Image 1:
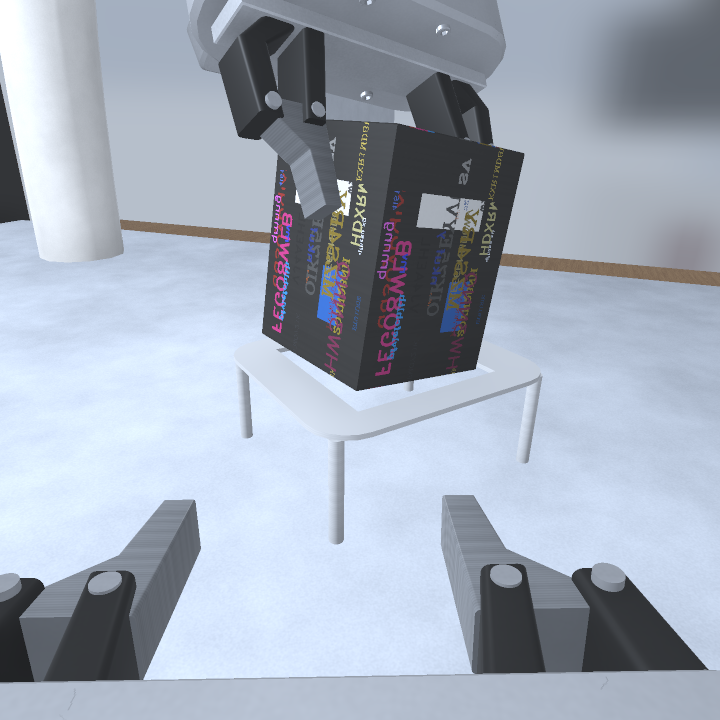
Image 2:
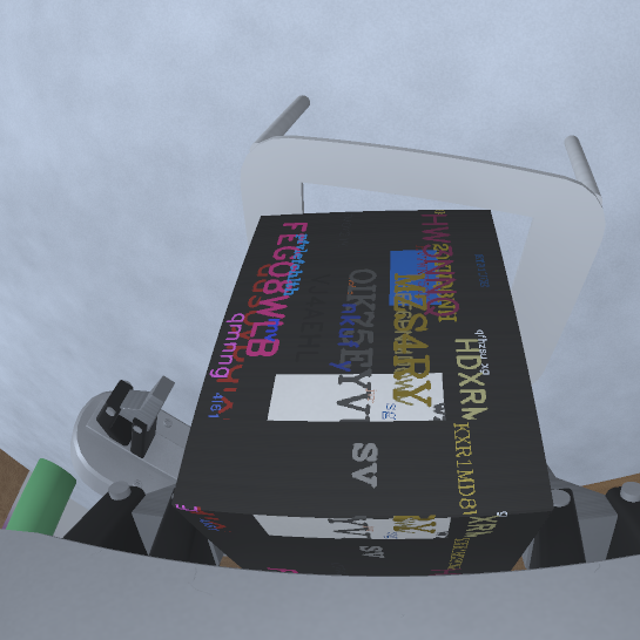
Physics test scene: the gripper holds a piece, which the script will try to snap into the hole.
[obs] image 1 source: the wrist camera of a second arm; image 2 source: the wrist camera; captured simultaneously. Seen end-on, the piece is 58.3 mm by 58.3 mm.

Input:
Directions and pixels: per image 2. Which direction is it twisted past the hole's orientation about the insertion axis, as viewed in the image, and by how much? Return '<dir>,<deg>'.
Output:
counterclockwise,6
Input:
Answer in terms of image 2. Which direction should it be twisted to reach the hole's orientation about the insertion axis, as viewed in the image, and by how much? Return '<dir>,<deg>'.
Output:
clockwise,6
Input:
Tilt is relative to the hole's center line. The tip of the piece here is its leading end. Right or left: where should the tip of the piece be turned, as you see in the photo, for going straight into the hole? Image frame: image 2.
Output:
right
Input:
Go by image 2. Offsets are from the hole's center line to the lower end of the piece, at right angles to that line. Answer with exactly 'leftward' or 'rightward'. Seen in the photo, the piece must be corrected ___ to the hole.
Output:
rightward
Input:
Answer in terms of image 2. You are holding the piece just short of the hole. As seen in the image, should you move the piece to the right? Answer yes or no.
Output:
Yes
